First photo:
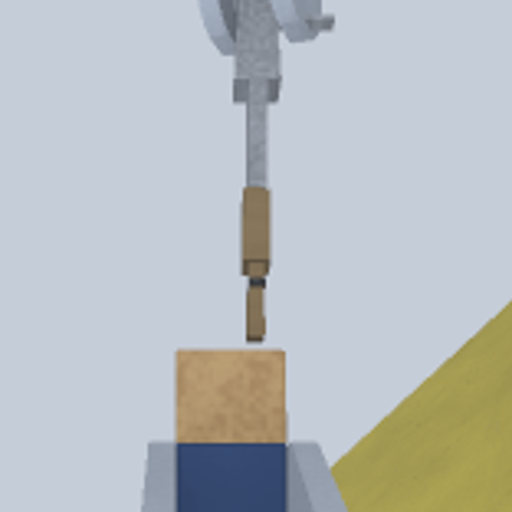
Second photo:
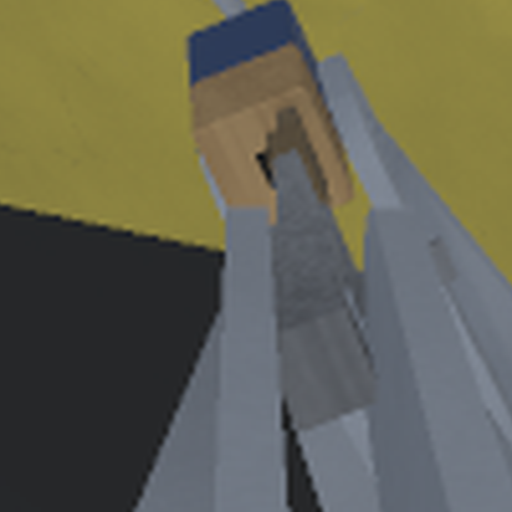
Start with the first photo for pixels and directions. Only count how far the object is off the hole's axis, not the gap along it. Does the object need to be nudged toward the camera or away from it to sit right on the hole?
Toward it

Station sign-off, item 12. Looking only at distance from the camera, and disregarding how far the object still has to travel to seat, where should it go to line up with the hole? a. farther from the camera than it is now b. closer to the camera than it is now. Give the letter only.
b

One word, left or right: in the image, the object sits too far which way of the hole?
right

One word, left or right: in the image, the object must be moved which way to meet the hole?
left

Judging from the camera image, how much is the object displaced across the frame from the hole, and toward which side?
4 mm toward the right

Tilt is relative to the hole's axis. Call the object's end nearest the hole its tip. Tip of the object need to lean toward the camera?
No

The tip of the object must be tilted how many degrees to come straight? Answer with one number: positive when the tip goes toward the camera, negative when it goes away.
-12°

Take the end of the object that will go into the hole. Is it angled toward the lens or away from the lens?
Toward the lens
